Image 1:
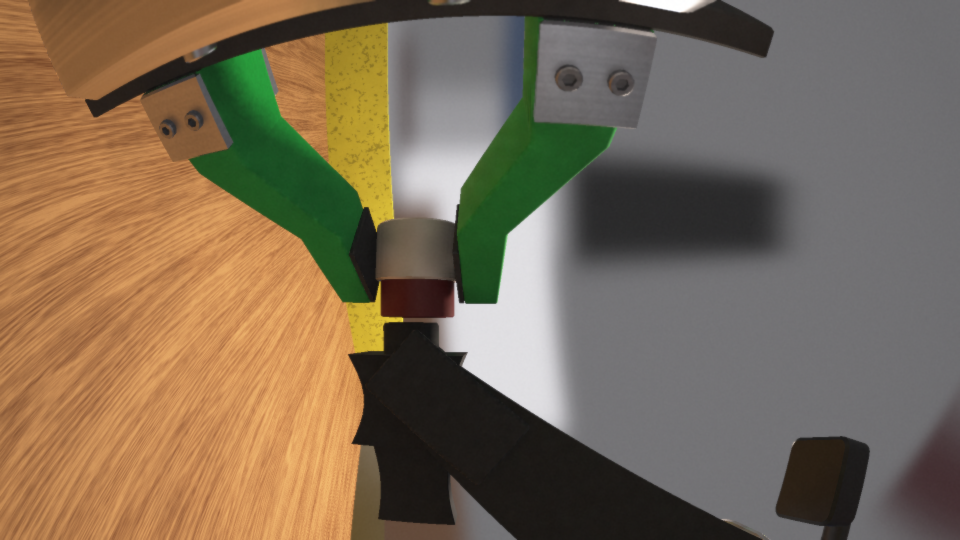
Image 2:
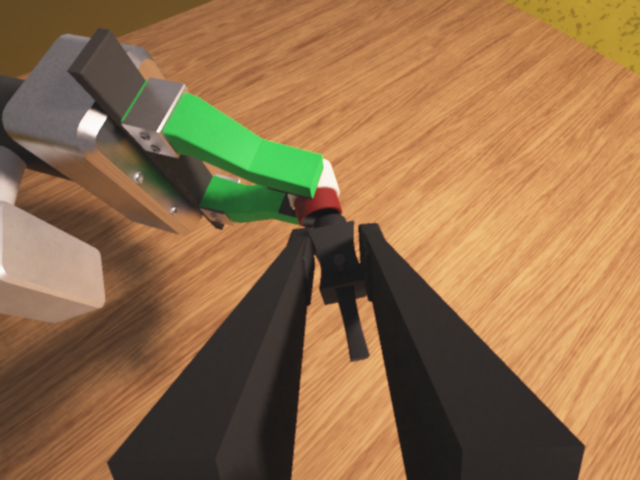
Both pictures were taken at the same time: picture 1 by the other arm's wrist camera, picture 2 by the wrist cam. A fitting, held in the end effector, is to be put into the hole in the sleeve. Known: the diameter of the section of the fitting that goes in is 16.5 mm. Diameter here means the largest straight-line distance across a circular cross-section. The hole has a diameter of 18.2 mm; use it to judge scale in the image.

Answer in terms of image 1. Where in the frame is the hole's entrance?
(417, 316)
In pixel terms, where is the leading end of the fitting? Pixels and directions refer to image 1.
(411, 322)
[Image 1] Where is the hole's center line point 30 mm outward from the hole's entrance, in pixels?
(418, 418)
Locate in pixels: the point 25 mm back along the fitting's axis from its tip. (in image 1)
(412, 406)
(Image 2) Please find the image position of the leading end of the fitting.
(328, 222)
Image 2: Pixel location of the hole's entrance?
(320, 218)
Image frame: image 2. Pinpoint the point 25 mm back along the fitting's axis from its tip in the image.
(339, 271)
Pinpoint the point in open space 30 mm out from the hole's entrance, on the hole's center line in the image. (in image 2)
(338, 278)
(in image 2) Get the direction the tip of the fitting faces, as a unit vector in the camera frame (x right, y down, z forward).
[-0.19, -0.90, 0.38]
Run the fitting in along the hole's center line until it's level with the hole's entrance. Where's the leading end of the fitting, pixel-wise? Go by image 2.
(327, 218)
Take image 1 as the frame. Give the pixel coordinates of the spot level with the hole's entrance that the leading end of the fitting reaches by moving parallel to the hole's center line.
(411, 316)
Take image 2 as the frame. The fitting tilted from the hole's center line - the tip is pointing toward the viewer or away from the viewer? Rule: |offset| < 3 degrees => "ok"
ok
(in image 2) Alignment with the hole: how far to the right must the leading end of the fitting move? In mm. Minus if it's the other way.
-3
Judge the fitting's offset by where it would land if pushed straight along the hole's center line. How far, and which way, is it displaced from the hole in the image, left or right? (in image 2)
3 mm right
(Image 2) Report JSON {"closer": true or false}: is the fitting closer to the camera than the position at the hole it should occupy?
{"closer": false}
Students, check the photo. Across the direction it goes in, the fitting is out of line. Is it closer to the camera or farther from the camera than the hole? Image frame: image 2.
Farther
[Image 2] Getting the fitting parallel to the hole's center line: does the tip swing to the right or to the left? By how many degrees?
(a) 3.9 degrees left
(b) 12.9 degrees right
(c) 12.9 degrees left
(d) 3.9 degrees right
a
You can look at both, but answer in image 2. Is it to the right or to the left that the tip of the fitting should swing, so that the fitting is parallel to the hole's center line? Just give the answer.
Left
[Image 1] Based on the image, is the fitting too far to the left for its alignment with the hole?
Yes
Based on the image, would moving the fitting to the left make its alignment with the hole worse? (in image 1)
Yes
